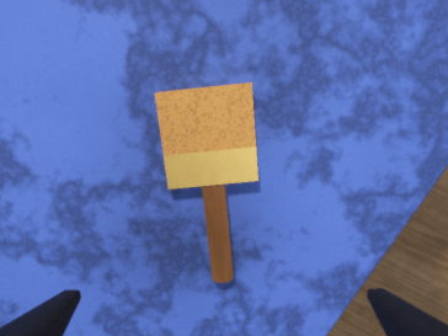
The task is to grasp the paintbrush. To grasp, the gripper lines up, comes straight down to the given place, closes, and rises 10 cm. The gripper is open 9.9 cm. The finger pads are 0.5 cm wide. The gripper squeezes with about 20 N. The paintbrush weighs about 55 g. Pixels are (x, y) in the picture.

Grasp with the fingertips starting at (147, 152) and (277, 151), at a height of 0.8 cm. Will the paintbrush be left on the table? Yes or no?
No
